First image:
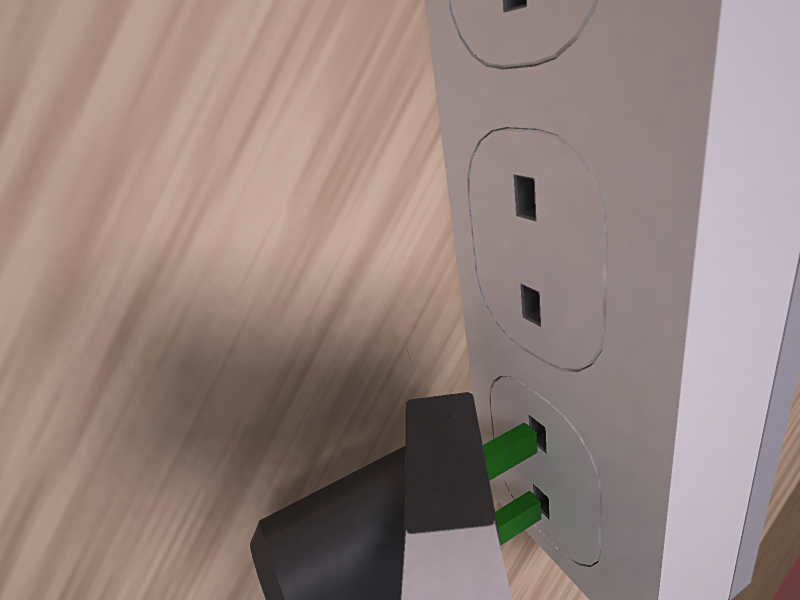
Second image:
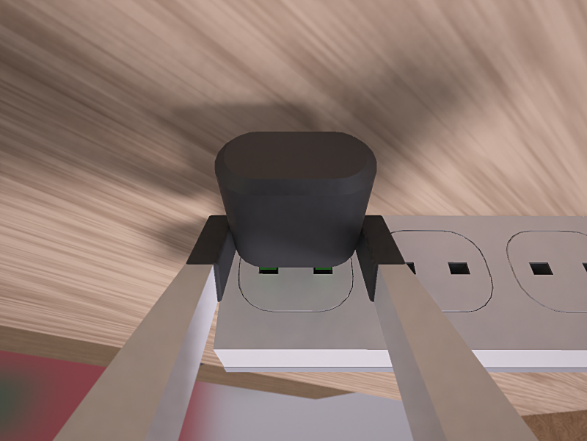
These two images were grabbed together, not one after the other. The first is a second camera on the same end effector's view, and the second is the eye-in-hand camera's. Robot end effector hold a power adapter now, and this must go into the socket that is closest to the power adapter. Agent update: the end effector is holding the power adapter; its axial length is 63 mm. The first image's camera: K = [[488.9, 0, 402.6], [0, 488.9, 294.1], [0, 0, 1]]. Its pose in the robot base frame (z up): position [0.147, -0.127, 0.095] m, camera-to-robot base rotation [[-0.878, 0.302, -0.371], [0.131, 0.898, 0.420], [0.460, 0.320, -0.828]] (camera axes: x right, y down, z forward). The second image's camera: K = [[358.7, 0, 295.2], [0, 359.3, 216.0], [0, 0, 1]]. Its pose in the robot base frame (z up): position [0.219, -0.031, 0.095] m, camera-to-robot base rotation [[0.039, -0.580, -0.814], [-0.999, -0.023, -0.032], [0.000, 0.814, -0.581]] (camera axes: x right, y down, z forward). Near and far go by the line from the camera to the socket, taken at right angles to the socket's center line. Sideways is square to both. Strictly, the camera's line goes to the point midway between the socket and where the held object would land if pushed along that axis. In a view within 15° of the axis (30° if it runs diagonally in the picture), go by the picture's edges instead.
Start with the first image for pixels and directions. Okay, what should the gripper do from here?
It's lined up and straight, so slide it straight in.
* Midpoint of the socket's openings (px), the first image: [539, 469]
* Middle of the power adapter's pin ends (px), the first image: [534, 471]
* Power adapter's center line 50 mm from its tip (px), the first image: [342, 586]
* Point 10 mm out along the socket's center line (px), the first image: [506, 489]
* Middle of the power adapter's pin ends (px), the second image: [295, 265]
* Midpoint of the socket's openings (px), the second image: [295, 267]
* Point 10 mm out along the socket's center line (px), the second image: [295, 255]
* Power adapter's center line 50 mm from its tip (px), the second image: [295, 185]
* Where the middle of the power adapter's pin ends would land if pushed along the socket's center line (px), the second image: [295, 267]
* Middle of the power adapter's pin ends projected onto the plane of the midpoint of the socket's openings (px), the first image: [539, 469]
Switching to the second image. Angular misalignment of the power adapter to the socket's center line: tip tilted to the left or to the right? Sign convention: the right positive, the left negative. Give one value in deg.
0
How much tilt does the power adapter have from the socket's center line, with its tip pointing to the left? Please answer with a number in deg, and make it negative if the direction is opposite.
0
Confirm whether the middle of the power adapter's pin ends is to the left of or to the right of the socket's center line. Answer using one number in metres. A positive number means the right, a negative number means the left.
0.0000
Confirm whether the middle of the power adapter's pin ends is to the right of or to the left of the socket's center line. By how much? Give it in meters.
0.0000 m
